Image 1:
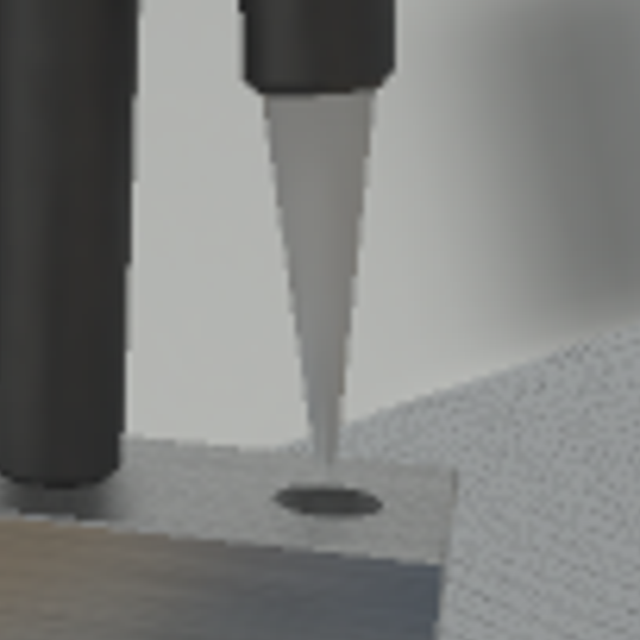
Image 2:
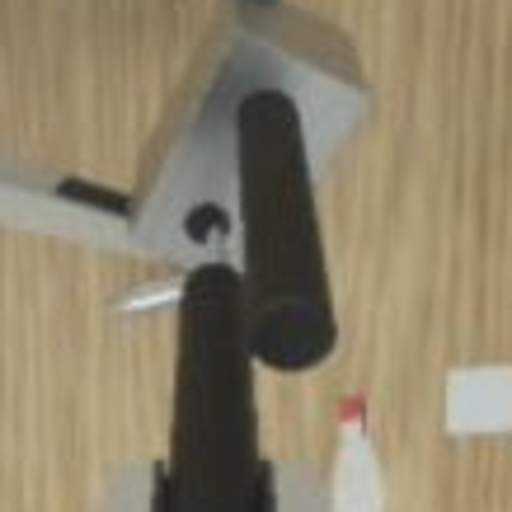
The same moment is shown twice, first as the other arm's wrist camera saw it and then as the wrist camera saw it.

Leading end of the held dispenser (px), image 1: [325, 464]
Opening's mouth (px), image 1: [328, 501]
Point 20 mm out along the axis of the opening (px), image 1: [348, 260]
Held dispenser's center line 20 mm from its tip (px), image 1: [321, 224]
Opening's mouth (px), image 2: [207, 224]
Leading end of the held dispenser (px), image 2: [215, 231]
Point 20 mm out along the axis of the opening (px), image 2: [207, 273]
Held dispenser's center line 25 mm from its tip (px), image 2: [215, 280]
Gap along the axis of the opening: 2.8 mm
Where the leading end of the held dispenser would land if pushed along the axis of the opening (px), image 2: [215, 225]
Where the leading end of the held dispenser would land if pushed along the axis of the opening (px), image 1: [323, 496]

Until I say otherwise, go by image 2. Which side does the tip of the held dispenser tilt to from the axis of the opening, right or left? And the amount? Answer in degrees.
0°

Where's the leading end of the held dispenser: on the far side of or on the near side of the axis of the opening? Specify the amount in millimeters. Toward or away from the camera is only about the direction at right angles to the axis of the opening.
0.1 mm to the far side

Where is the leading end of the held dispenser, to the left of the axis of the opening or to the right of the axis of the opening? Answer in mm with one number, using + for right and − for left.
1.4

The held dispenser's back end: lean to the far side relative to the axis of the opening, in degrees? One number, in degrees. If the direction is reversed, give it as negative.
-6
